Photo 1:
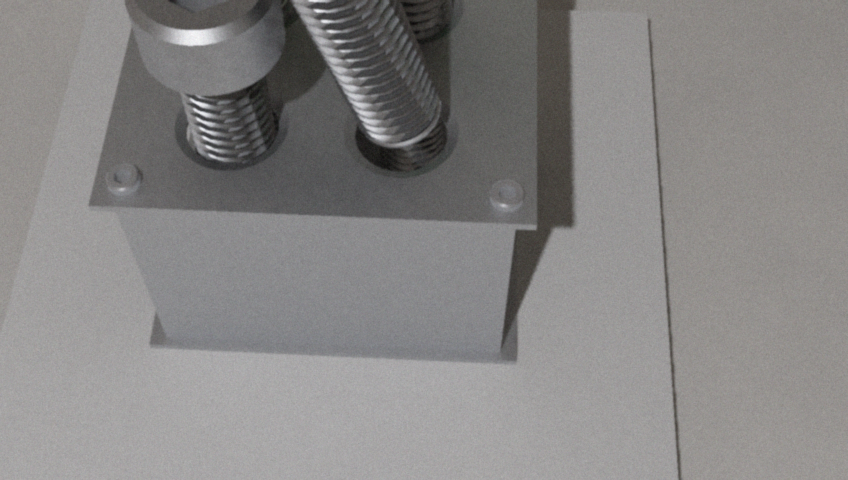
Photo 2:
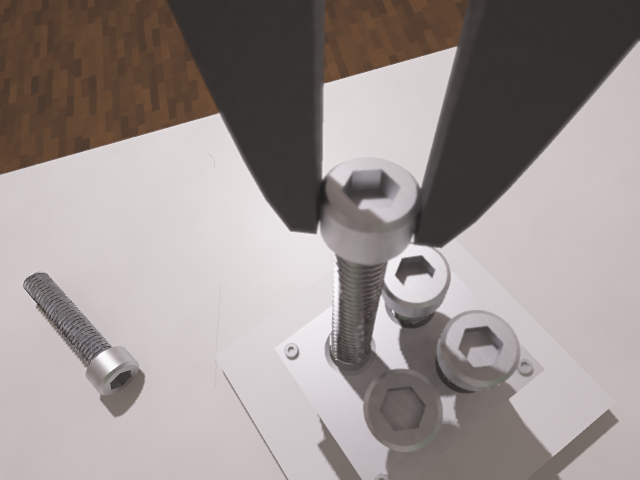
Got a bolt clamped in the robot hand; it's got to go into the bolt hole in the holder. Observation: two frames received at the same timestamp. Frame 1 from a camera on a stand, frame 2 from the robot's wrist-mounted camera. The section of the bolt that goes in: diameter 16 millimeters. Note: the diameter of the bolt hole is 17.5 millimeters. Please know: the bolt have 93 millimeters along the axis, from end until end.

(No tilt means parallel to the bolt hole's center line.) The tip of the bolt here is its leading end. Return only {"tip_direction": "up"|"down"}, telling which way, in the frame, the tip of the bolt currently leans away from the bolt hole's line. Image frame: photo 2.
{"tip_direction": "down"}
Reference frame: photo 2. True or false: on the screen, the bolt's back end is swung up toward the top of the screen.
True
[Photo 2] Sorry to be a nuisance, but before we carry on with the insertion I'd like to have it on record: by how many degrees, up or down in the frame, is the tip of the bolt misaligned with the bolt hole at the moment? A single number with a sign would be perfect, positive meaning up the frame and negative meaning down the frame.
-12°
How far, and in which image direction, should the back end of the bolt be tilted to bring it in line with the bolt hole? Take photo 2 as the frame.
8° to the left
